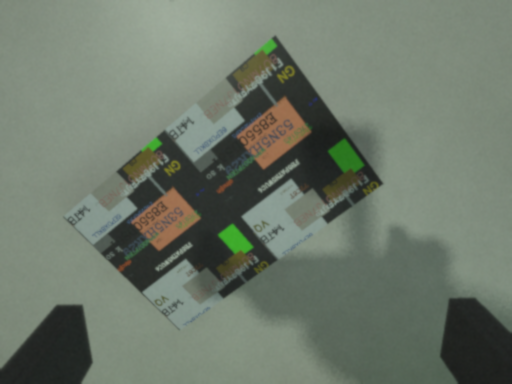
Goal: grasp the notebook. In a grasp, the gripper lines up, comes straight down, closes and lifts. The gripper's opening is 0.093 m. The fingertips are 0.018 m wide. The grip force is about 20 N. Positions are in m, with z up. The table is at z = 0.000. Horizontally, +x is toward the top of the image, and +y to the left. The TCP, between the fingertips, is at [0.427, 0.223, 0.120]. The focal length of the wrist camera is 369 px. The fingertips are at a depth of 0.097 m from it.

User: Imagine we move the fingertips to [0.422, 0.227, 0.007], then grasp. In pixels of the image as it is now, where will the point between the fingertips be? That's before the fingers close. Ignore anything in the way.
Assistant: [251, 206]

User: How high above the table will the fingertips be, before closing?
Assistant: 0.007 m

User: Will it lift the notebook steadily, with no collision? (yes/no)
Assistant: no

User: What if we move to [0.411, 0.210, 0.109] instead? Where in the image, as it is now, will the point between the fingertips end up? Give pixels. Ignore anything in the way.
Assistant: [307, 351]

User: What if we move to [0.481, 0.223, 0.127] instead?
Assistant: [270, 124]

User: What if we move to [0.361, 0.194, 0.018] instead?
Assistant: [308, 311]

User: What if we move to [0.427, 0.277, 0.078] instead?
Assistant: [117, 257]

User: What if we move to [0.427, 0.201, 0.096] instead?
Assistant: [330, 282]

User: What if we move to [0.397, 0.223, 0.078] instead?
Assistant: [262, 325]

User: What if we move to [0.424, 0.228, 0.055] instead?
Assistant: [250, 239]
